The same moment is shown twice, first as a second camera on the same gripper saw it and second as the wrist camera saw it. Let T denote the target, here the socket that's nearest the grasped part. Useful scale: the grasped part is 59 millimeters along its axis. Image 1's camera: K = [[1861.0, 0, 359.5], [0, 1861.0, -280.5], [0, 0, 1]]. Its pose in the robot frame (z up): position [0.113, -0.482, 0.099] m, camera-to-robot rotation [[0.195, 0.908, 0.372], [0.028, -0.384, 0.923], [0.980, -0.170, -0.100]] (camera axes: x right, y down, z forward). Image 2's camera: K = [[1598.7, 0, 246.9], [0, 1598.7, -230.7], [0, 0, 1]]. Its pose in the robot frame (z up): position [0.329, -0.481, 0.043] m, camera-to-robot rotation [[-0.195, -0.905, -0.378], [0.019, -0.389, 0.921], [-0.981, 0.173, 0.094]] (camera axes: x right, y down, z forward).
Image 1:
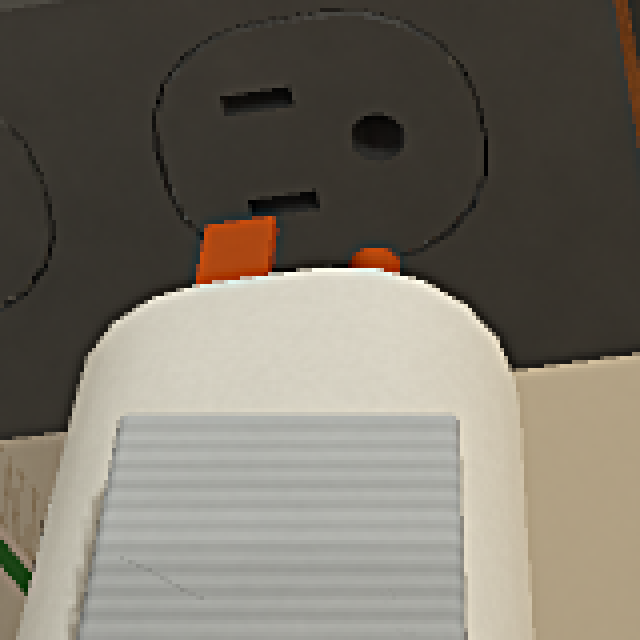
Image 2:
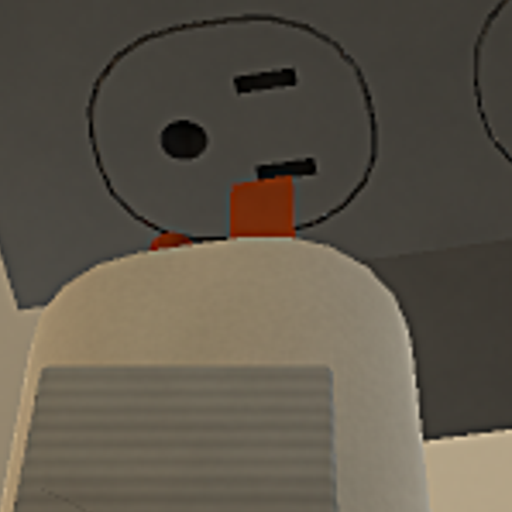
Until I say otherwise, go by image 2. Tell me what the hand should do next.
It's lined up and straight, so push it straight in.
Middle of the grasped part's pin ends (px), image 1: [311, 273]
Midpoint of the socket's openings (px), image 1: [320, 146]
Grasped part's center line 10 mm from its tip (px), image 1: [304, 349]
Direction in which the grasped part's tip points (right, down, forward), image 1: [0.04, -0.38, 0.92]
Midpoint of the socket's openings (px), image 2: [232, 132]
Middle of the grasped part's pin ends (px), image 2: [226, 239]
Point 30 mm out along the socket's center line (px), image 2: [224, 312]
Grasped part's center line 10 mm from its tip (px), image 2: [224, 305]
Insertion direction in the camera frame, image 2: [0.02, -0.39, 0.92]
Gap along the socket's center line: 19.1 mm
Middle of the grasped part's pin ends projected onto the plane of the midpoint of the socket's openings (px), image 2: [231, 131]
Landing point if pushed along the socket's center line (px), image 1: [321, 148]
